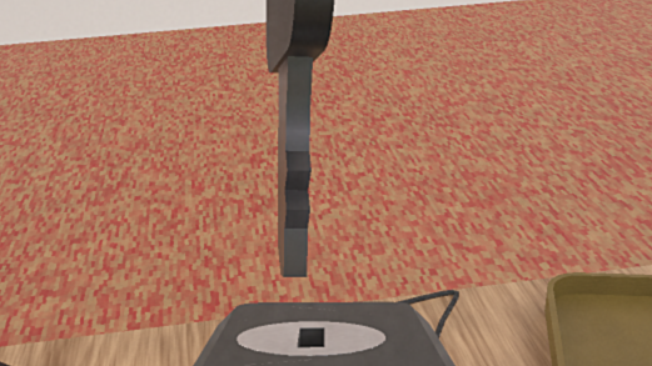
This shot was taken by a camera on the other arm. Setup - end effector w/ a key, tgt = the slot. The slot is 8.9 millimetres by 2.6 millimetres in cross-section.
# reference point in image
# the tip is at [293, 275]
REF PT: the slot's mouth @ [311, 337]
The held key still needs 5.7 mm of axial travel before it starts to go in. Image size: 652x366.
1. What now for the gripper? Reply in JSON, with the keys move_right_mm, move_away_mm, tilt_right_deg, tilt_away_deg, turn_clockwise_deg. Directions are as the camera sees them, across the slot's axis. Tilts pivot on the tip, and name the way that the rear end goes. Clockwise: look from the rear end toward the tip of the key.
{"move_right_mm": 1.7, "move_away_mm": -2.9, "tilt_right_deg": -1, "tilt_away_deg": -3, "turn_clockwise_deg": 9}
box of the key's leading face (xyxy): [280, 274, 307, 277]
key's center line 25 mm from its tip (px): [295, 21]
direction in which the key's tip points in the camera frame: [-0.01, 0.99, 0.12]
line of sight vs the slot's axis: 77°
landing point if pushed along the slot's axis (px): [294, 331]
